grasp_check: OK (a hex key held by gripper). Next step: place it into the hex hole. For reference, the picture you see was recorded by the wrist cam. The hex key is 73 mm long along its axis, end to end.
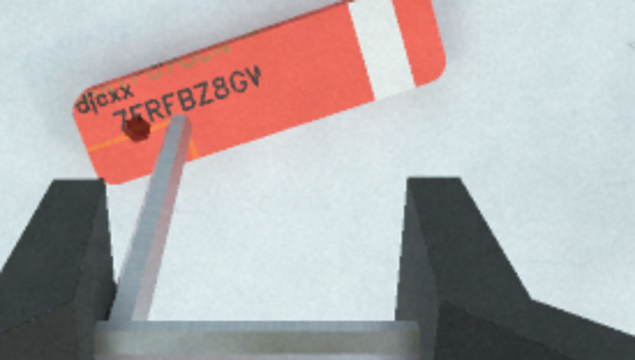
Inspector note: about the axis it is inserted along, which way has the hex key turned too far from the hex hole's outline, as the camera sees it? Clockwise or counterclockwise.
clockwise
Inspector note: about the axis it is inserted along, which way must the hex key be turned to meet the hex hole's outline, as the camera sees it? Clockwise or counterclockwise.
counterclockwise
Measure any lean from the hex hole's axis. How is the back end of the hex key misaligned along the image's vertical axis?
Tilted down
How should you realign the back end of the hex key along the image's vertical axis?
Tilt it up
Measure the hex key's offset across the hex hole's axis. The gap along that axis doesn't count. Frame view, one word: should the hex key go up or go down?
down
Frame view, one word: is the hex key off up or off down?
up
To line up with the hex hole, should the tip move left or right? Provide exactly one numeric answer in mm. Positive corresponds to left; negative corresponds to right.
8
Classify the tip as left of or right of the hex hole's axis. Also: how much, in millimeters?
Right, 8 mm
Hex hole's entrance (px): (137, 129)
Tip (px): (180, 125)
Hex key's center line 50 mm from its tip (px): (145, 251)
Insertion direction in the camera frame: [0.02, -0.37, 0.93]
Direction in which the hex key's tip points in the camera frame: [0.02, -0.40, 0.92]
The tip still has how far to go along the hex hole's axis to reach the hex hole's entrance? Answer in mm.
Hard to tell from nearly end-on: probably 3 to 22 mm. A side view would help.
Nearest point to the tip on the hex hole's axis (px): (124, 156)
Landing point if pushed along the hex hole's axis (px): (188, 100)
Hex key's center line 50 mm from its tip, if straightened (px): (145, 233)
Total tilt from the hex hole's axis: 2°
